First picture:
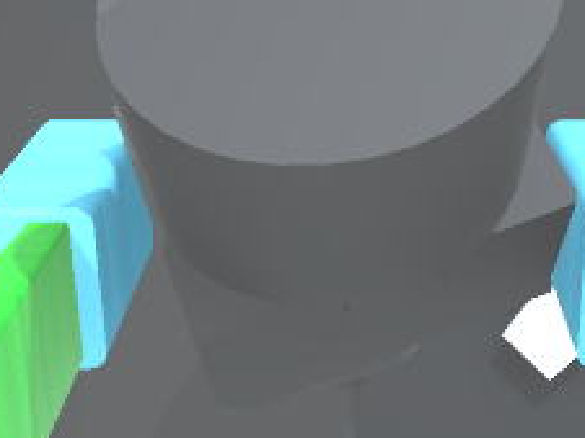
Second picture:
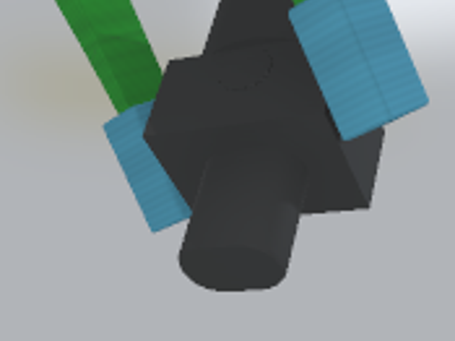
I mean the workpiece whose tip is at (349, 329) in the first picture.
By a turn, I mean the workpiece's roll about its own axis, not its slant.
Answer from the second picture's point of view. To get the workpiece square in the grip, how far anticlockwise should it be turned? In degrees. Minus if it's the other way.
22
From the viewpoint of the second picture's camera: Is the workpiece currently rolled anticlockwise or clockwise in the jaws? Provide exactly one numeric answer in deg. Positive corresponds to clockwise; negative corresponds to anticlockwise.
22
